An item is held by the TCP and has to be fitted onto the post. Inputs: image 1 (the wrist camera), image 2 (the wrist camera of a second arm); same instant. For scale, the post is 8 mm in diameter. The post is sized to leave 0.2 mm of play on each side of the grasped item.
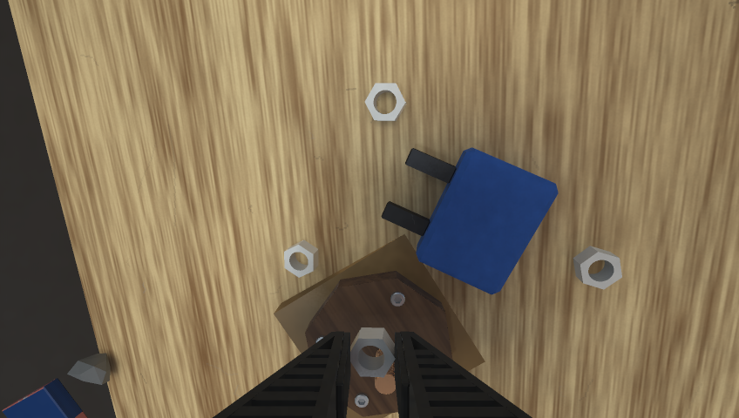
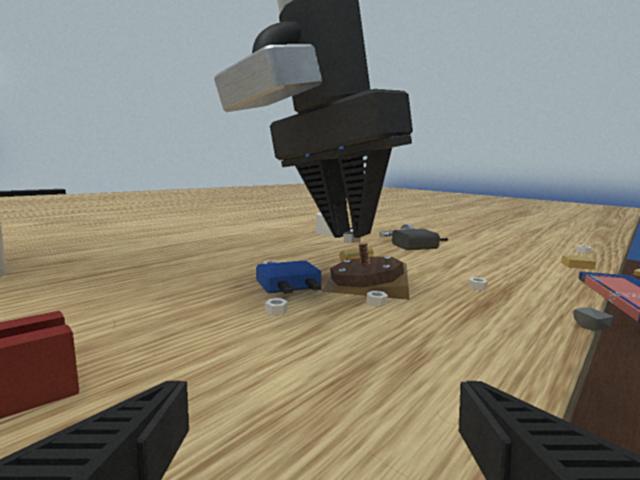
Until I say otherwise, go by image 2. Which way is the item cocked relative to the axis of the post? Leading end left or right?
Left
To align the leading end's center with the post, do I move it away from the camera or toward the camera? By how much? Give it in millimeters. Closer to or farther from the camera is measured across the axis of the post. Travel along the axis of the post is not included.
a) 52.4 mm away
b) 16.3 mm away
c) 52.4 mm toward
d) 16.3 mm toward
b
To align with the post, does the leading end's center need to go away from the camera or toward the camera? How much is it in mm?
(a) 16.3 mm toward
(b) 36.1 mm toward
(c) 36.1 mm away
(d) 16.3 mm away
d
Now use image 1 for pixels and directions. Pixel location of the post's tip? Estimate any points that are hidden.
[385, 384]
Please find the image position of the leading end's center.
[373, 345]
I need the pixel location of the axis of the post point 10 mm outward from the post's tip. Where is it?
[386, 404]
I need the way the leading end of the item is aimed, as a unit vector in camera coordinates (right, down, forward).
[0.12, -0.17, 0.98]
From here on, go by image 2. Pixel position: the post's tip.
[362, 243]
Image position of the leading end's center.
[352, 241]
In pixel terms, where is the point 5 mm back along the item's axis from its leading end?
[352, 235]
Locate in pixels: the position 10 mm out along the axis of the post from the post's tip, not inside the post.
[361, 231]
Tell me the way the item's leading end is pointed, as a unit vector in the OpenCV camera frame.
[0.04, 0.98, 0.21]
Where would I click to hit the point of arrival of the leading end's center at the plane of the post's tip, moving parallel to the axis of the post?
[353, 248]
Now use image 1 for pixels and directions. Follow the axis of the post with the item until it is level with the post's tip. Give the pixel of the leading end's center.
[373, 336]
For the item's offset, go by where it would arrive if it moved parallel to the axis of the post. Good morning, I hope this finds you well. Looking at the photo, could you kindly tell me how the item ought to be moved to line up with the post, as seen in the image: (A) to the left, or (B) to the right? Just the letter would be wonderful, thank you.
B
